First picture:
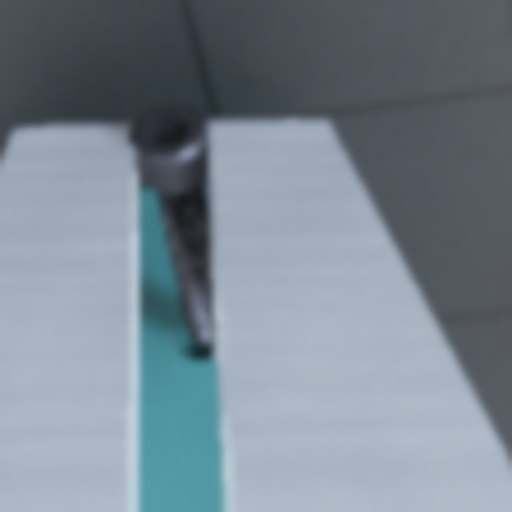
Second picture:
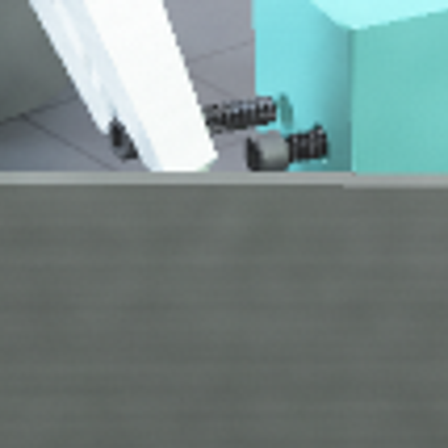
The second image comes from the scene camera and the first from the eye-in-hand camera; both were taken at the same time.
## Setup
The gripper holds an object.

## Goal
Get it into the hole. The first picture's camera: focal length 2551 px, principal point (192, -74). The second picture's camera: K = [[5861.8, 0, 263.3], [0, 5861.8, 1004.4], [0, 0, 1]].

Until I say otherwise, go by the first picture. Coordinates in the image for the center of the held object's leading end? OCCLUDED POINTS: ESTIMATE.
(211, 326)

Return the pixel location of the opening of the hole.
(201, 336)

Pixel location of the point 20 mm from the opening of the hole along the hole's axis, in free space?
(196, 96)

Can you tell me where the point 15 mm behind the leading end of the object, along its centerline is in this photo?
(175, 165)

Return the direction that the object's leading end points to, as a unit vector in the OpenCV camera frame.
[0.14, 0.73, 0.67]

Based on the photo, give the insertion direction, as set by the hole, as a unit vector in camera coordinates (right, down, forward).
[0.01, 0.79, 0.61]

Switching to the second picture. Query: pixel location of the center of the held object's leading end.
(270, 109)

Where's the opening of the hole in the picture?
(285, 112)

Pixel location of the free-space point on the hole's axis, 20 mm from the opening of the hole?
(105, 152)

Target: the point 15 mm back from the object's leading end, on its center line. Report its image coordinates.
(143, 133)

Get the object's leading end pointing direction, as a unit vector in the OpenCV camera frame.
[0.85, -0.23, 0.48]

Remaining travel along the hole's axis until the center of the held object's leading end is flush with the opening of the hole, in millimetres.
1.4 mm

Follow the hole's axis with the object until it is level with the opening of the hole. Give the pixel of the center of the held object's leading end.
(282, 106)

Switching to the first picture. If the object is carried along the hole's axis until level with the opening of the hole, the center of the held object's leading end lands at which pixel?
(211, 342)

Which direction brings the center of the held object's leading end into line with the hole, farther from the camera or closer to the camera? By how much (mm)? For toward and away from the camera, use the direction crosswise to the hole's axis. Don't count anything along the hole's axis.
Farther, 0.5 mm

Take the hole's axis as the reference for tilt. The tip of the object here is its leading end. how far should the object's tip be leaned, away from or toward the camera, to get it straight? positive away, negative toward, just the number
-5°

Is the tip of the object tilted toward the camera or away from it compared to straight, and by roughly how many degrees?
Away from the camera, 5°
